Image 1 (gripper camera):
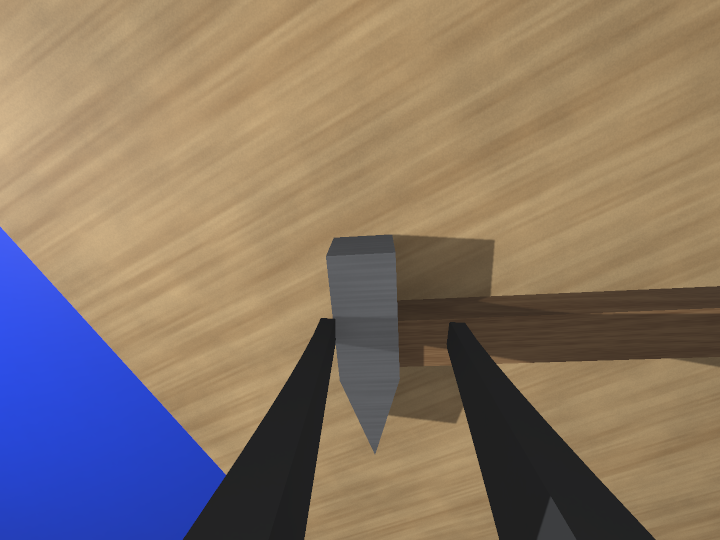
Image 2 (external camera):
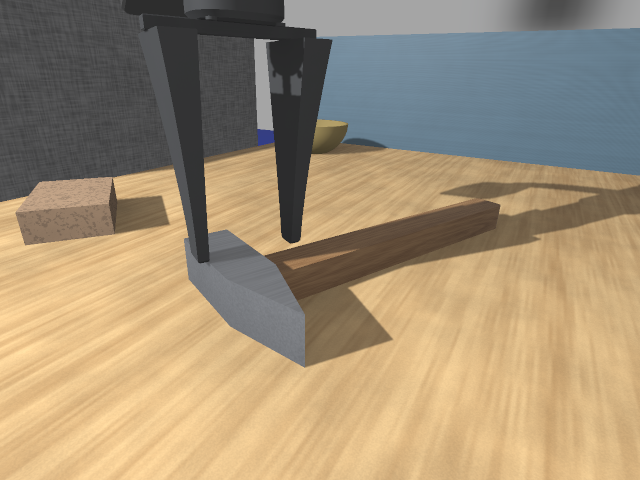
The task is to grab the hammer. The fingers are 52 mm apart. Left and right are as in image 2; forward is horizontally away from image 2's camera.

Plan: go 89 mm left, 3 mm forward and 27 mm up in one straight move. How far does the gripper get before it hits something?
All the way
